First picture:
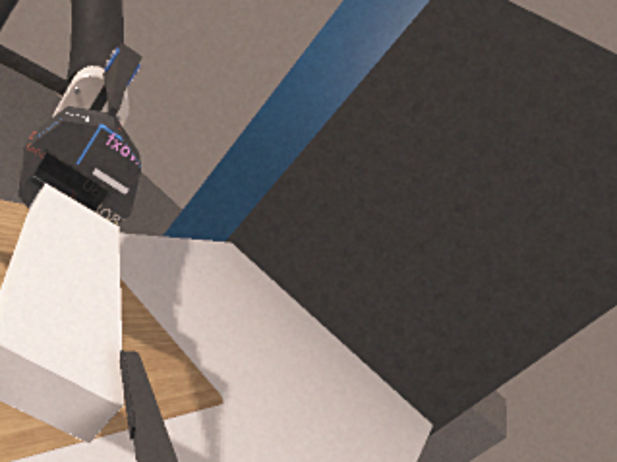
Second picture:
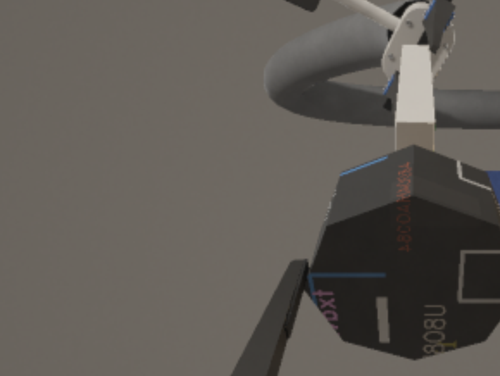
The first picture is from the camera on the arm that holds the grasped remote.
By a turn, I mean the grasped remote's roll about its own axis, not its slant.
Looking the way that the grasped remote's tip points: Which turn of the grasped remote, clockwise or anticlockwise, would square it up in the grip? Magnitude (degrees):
Anticlockwise, 29.7°
